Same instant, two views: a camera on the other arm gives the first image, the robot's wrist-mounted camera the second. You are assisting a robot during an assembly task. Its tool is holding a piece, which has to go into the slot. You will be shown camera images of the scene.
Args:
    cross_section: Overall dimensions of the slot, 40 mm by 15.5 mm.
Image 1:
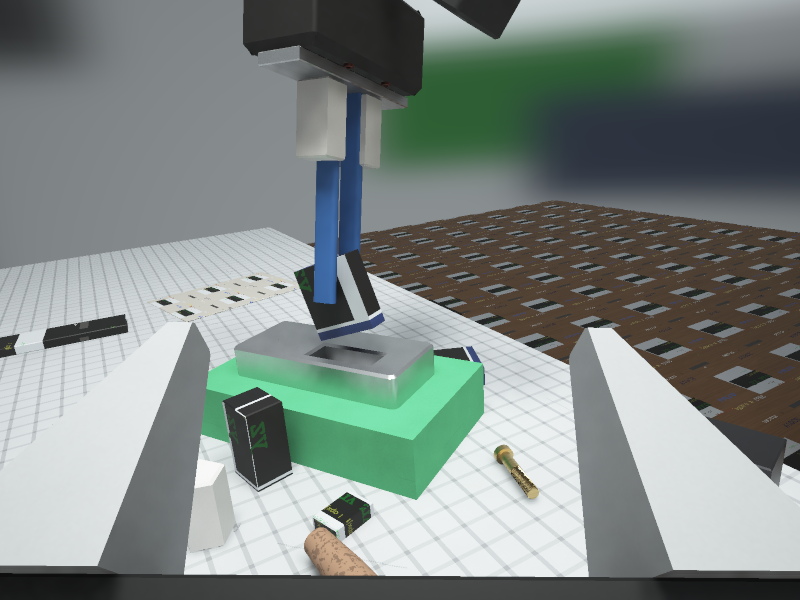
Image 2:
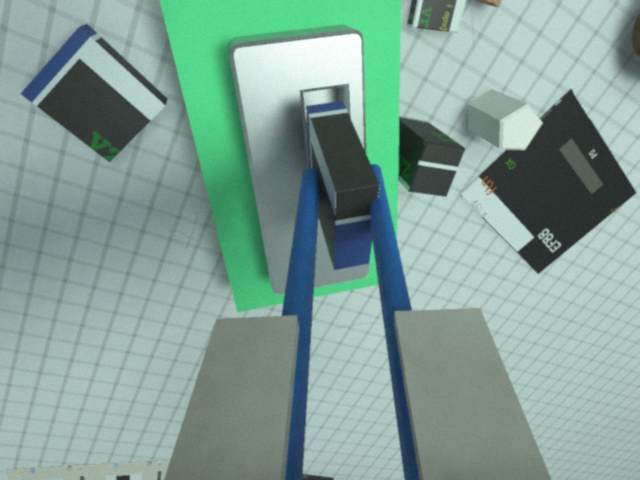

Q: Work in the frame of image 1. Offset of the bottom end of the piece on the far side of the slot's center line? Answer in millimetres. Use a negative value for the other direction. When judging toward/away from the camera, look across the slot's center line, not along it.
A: 1.3
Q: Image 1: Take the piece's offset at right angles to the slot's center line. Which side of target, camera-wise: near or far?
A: Far.
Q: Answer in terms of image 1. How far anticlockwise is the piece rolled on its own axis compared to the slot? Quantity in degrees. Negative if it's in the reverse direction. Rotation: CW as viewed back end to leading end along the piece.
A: 0
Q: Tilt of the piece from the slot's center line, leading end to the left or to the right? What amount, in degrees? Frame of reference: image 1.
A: Right, 15°
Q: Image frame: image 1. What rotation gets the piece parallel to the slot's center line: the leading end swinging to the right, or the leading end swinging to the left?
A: Left
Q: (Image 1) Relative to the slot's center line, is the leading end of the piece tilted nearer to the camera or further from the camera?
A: Nearer
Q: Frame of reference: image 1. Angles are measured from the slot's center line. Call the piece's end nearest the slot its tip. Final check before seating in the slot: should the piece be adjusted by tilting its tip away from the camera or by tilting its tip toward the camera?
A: It should be adjusted by tilting its tip 12° away from the camera.
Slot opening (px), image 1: (345, 353)
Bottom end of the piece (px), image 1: (352, 331)
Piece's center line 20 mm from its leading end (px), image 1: (339, 296)
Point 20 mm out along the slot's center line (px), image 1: (341, 319)
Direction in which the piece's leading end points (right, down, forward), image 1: [0.35, 0.93, 0.14]
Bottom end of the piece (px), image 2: (324, 147)
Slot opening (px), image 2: (328, 143)
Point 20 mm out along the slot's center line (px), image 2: (341, 162)
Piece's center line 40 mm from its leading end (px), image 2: (354, 231)
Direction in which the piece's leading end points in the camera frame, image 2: [-0.22, -0.76, 0.61]
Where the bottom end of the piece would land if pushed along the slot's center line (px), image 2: (318, 136)
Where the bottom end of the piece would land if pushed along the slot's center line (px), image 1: (354, 351)
